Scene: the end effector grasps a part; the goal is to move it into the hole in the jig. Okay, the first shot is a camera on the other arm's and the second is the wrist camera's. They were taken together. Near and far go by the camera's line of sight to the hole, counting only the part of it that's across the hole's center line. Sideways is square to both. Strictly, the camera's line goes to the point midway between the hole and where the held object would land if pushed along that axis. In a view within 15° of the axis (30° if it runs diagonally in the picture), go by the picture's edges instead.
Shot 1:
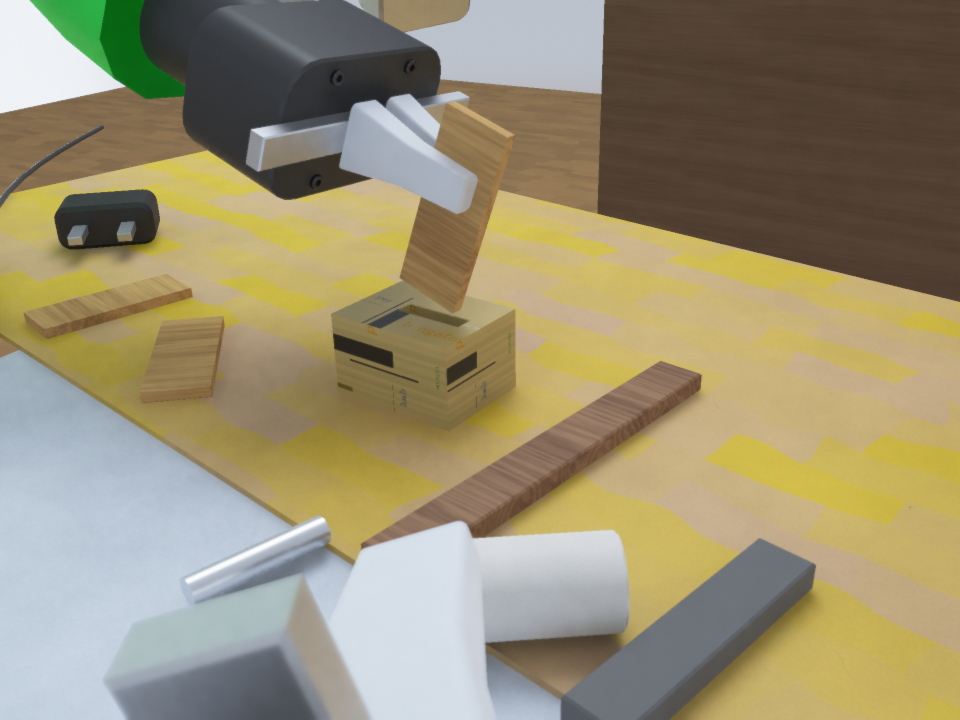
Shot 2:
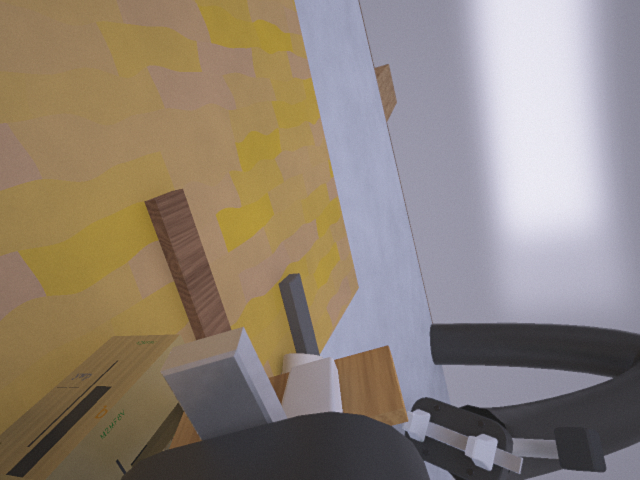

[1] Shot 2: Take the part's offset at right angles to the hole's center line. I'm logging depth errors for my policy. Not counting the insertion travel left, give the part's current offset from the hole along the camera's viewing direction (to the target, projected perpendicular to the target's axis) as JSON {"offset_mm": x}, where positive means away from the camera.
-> {"offset_mm": -2.1}
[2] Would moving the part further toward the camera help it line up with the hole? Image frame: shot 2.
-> No
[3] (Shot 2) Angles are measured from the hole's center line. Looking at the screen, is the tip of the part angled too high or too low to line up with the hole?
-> Too low
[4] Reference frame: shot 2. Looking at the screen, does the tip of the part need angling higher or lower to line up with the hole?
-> Higher
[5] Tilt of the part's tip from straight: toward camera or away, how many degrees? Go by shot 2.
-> Toward, 9°
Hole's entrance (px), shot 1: [433, 314]
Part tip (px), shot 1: [429, 294]
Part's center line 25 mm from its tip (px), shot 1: [448, 228]
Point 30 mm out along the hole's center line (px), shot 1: [429, 227]
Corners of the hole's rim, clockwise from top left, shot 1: [397, 309], [409, 303], [469, 320], [457, 326]
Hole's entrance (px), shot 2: [166, 432]
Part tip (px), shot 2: [178, 436]
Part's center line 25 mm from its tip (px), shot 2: [263, 414]
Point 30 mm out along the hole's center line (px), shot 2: [256, 440]
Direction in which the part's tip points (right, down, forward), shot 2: [-0.95, 0.30, 0.12]
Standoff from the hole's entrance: 6.6 mm
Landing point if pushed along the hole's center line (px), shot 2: [160, 435]
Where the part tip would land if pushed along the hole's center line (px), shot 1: [430, 312]
